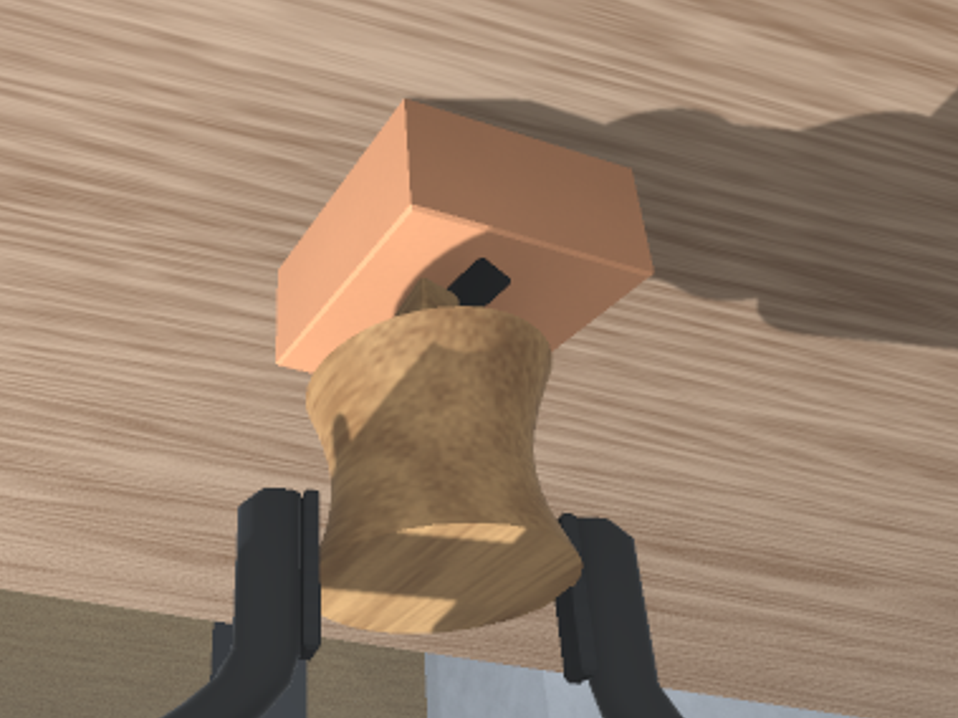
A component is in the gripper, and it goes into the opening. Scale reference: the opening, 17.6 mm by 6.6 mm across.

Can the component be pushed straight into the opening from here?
No. Roll the component 7° clockwise, as seen from its tail end. Shift the component 0.6 cm right. Then push it straight in.
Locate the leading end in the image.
(418, 315)
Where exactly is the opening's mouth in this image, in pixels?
(464, 299)
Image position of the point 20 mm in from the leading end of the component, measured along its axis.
(427, 456)
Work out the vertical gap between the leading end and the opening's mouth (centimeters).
0.2
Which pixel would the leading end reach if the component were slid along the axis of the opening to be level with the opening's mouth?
(417, 303)
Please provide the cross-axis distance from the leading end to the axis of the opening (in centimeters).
0.6
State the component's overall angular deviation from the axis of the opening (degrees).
0
